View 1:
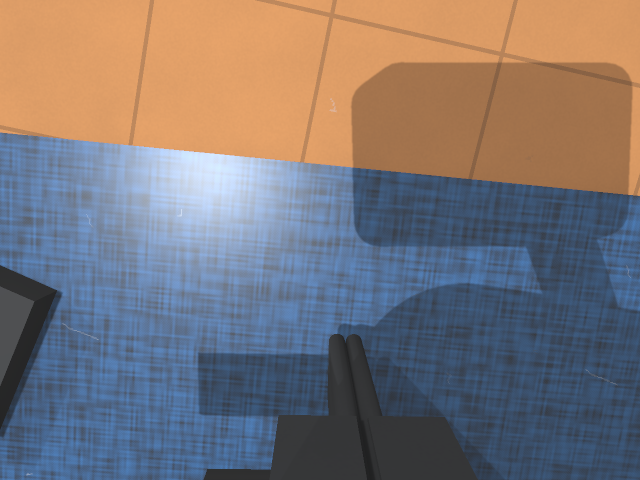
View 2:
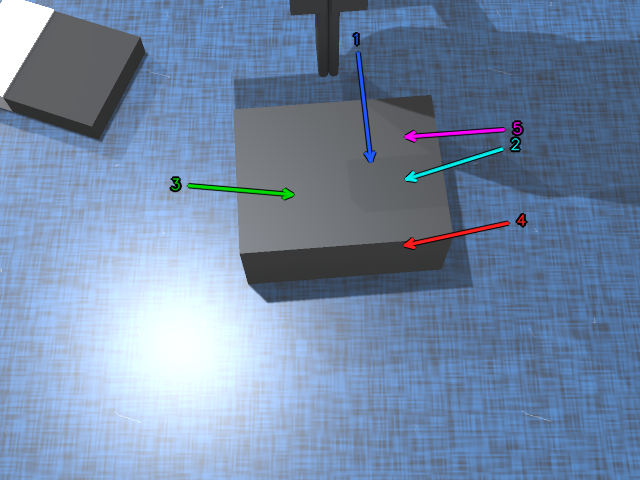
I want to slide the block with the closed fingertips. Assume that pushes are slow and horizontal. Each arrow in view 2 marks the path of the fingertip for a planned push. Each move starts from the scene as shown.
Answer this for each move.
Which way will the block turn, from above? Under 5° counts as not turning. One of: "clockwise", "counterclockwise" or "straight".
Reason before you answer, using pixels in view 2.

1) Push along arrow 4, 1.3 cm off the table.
Center of mass: [338, 190]
Path: [507, 223] to [405, 245]
Looking along the push, its line passes 2.9 cm left of the center of mass.
Pushing on the left turns it clockwise.
Answer: clockwise

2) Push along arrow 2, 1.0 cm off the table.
Center of mass: [338, 190]
Path: [502, 149] to [406, 178]
Looking along the push, its line passes 0.1 cm left of the center of mass.
That leaves almost no lever to turn it.
Answer: straight

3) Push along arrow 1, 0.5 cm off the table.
Center of mass: [338, 190]
Path: [358, 53] to [370, 160]
Looking along the push, its line passes 1.6 cm left of the center of mass.
Pushing on the left turns it clockwise.
Answer: clockwise
